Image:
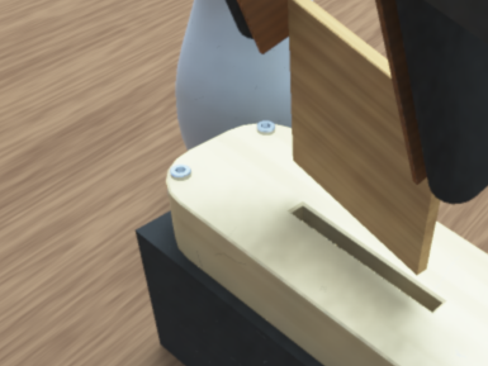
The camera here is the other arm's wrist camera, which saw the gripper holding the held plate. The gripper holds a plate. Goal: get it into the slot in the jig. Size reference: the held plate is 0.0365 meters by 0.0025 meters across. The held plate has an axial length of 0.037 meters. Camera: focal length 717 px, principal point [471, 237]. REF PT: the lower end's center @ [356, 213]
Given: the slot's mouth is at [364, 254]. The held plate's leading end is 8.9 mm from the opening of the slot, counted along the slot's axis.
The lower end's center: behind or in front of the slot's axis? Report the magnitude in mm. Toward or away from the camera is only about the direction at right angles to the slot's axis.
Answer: 2.3 mm behind

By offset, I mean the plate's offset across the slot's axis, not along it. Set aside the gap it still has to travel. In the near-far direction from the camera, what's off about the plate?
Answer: It's too far from the camera.

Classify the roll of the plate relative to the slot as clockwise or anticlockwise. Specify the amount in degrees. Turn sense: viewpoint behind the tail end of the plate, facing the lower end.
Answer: 7 degrees clockwise

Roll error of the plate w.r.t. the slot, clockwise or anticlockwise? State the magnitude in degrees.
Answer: 7 degrees clockwise

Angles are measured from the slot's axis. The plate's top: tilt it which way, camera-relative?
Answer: Away from the camera.

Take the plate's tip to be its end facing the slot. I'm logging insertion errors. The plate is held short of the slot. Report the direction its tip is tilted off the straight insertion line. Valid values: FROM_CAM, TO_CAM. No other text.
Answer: FROM_CAM
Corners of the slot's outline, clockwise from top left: [290, 211], [302, 203], [443, 301], [432, 311]
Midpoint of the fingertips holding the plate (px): [359, 95]
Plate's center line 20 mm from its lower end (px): [362, 134]
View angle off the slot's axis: 43 degrees
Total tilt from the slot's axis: 5 degrees
